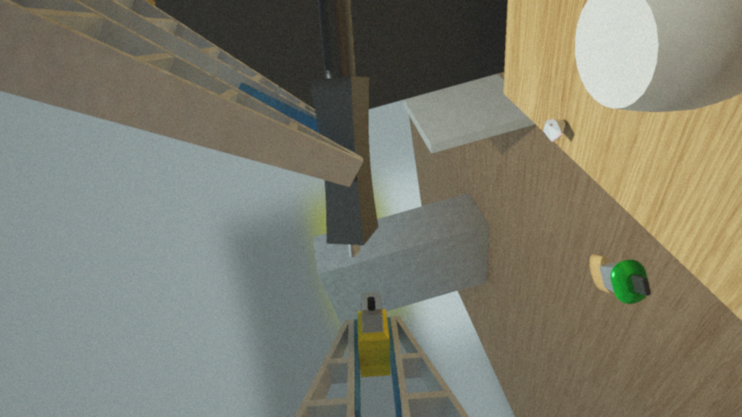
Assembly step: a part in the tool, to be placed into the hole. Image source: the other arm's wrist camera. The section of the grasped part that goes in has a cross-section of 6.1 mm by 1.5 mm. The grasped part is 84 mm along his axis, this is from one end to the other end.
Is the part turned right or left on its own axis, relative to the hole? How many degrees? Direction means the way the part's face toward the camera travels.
Left, 18°

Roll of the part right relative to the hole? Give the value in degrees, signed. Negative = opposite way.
-18

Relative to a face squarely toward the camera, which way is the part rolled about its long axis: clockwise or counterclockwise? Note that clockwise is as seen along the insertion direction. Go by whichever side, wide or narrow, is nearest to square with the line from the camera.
Clockwise

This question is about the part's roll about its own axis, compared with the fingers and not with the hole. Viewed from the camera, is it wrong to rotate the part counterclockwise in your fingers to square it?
No

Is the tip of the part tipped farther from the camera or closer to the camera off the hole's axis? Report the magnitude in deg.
Closer, 8°

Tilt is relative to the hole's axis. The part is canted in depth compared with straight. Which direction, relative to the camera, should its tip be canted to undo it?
Away from the camera

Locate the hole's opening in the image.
(371, 303)

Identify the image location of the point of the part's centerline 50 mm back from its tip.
(339, 60)

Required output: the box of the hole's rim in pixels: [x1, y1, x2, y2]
[367, 296, 375, 310]

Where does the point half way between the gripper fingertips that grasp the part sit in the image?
(354, 159)

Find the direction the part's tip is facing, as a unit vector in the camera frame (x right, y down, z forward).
[0.06, 0.95, 0.29]

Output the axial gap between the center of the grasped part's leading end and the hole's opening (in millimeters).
18 mm

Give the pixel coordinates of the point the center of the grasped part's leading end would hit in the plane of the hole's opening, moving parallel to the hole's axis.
(359, 307)
